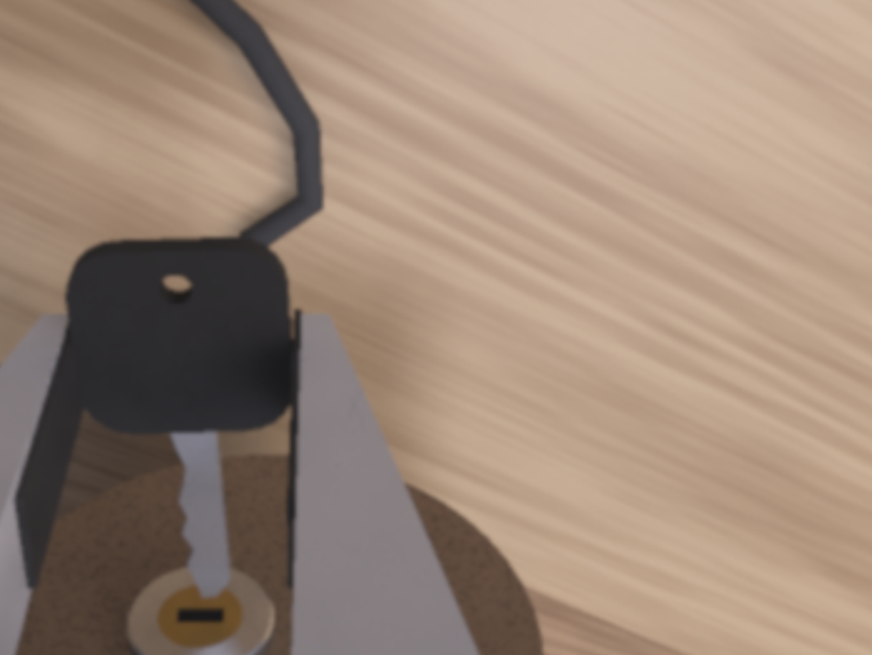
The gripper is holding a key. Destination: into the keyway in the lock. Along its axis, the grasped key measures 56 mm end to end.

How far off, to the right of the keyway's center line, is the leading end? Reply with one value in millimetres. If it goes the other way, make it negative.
+1.5
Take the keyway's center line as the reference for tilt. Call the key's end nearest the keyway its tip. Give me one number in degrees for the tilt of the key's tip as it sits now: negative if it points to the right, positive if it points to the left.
-2°
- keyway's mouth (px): [200, 615]
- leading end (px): [209, 591]
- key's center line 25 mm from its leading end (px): [194, 450]
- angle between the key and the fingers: 90°
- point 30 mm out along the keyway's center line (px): [189, 448]
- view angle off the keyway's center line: 45°
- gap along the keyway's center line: 4.3 mm
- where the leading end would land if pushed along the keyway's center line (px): [211, 613]
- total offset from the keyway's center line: 1.6 mm
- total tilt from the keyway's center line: 2°
